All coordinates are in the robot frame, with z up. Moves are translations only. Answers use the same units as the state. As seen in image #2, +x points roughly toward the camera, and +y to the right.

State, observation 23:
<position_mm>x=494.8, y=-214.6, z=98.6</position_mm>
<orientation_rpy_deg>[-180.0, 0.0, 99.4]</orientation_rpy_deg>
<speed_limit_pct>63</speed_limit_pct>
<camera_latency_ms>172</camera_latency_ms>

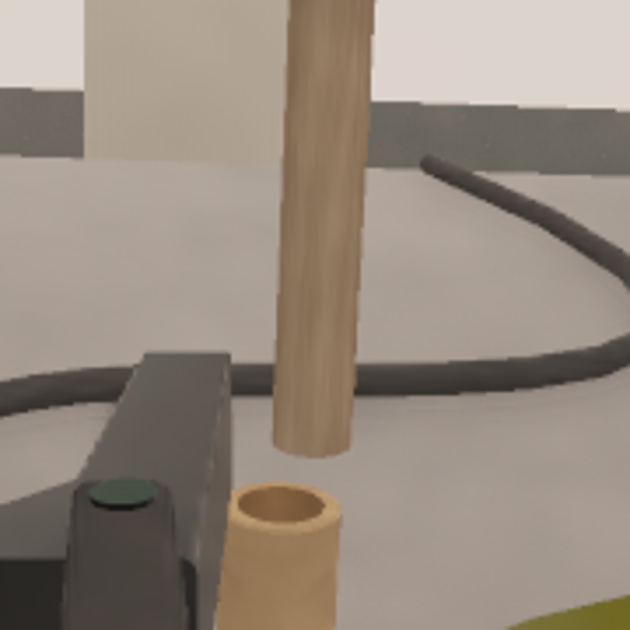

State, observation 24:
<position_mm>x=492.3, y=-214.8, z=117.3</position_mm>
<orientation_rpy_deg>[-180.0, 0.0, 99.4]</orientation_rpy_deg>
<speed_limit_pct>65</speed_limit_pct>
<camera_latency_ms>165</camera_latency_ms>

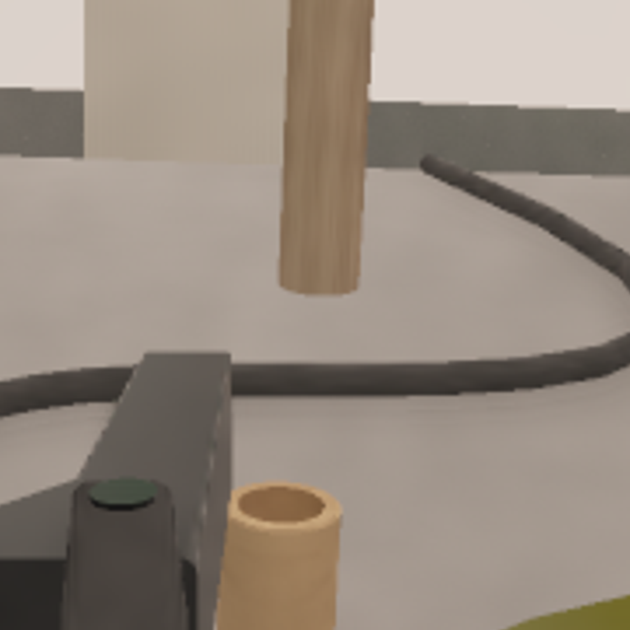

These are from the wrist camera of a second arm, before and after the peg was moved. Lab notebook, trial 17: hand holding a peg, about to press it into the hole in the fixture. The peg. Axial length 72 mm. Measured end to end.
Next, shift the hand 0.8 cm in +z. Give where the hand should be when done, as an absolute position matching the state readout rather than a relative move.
x=492.3, y=-214.8, z=125.3
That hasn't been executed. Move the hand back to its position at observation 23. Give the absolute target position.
x=494.8, y=-214.6, z=98.6
